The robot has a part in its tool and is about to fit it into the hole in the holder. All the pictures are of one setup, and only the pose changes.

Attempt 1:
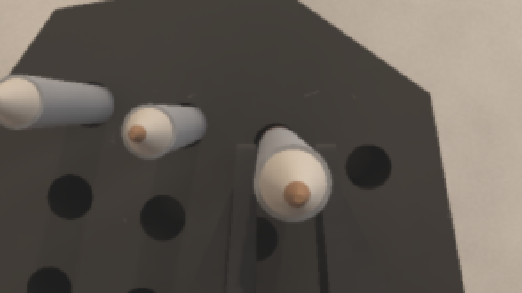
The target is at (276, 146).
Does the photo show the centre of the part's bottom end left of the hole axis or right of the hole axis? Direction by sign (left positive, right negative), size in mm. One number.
-0.5
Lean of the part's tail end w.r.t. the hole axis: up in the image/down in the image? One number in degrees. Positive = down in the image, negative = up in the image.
+0.1
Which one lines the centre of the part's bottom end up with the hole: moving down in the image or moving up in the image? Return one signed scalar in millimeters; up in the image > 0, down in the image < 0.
-0.1
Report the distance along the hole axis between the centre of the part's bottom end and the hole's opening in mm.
Hard to tell when looking along the axis: about 0 to 9 mm. A side view would settle it.

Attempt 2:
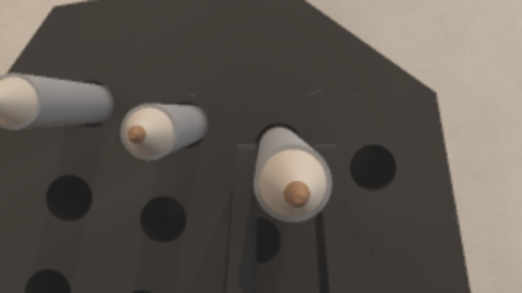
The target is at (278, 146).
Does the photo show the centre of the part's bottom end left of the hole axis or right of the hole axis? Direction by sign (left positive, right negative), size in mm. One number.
0.0
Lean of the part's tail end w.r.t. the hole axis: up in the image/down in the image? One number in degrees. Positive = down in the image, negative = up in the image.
0.0
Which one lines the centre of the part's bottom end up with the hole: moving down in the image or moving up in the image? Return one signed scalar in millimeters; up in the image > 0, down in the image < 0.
0.0
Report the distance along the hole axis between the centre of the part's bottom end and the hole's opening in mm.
Hard to tell when looking along the axis: about 0 to 5 mm. A side view would settle it.

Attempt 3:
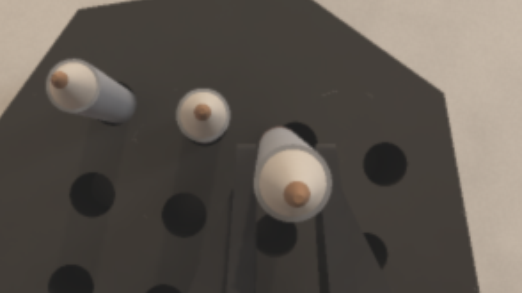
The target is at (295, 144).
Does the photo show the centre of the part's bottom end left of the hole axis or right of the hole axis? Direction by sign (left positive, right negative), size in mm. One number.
+3.9
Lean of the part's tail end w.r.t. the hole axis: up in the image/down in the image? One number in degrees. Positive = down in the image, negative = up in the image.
+2.1
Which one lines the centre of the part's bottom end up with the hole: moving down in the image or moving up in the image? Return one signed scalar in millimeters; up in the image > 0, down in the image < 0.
+0.4
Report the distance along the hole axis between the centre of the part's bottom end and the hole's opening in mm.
Hard to tell when looking along the axis: about 0 to 13 mm. A side view would settle it.

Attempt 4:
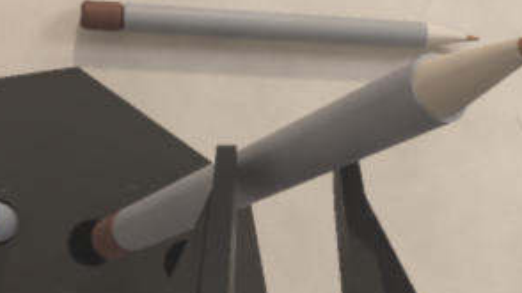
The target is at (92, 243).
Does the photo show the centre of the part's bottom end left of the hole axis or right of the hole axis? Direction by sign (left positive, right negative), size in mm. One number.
-2.7
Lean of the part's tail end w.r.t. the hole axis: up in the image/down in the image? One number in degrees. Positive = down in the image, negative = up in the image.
-10.2
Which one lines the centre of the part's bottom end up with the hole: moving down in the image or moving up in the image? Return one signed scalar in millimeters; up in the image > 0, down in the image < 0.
-0.7
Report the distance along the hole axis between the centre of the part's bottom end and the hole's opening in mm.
Hard to tell when looking along the axis: about 0 to 14 mm. A side view would settle it.

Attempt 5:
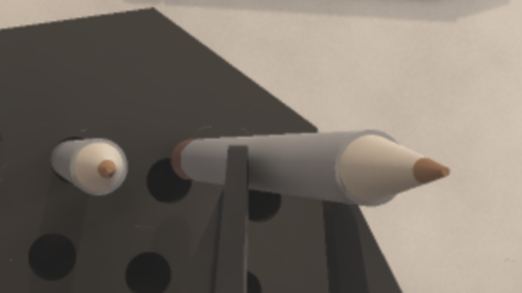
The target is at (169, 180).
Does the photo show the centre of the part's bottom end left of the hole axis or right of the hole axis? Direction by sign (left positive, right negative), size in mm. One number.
-2.9
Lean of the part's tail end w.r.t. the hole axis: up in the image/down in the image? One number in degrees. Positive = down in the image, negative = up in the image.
-0.3
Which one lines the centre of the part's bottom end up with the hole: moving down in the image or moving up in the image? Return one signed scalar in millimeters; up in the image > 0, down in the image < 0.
-4.2
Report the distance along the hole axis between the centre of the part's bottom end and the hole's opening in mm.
Hard to tell when looking along the axis: about 0 to 11 mm. A side view would settle it.

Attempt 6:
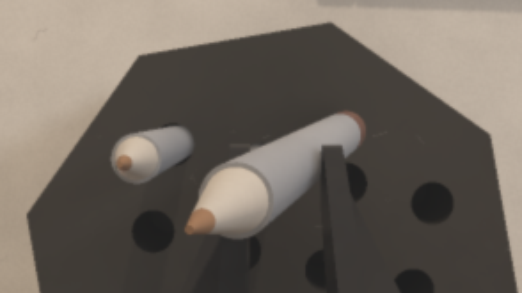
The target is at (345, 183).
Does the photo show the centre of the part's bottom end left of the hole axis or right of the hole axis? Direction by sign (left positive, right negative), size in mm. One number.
+1.4
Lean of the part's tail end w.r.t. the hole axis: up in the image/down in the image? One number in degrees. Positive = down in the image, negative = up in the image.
+3.0
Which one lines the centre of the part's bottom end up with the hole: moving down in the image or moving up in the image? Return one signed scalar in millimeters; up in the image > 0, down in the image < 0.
-11.5
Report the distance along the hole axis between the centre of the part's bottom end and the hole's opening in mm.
Hard to tell when looking along the axis: about 1 to 23 mm. A side view would settle it.

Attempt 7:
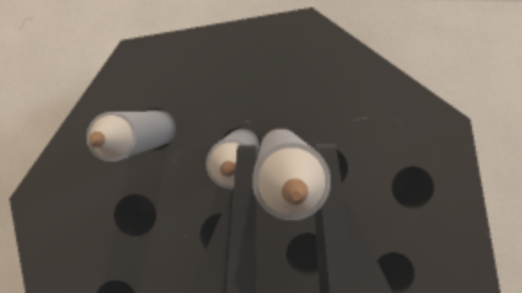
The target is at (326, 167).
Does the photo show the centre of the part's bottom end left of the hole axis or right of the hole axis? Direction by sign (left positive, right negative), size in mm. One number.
+10.0
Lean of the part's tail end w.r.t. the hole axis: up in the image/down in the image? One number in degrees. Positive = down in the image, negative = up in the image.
-0.3
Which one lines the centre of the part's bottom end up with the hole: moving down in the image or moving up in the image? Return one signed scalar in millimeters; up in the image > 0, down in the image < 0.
-4.9
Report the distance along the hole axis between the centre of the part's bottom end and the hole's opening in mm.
Hard to tell when looking along the axis: about 1 to 23 mm. A side view would settle it.

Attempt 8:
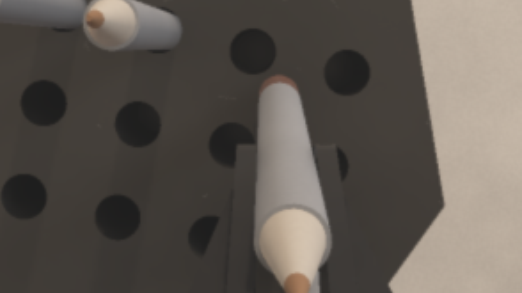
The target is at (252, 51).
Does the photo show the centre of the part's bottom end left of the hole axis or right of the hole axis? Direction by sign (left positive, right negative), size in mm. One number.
-4.9
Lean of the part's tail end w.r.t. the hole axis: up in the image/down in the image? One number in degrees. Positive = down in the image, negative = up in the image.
+6.2
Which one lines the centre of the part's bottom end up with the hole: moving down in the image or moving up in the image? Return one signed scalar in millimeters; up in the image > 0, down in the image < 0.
+8.1
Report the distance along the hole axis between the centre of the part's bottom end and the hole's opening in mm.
Hard to tell when looking along the axis: about 0 to 6 mm. A side view would settle it.
